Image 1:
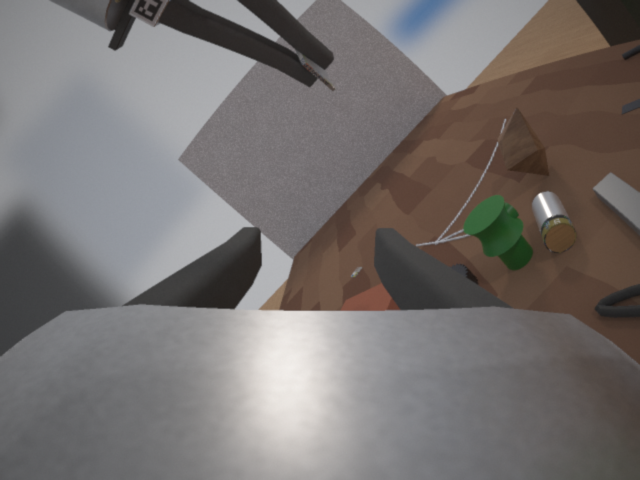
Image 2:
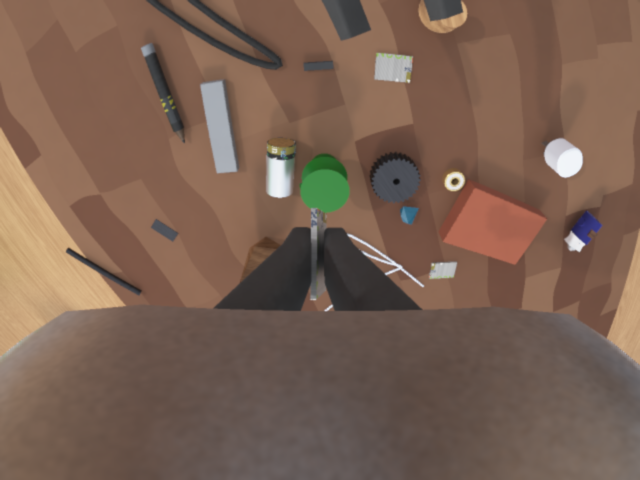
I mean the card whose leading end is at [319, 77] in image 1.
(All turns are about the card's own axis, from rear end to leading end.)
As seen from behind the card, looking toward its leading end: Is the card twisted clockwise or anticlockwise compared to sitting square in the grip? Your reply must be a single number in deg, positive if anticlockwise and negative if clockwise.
9
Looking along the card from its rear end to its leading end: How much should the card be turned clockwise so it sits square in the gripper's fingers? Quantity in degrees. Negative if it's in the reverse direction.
9
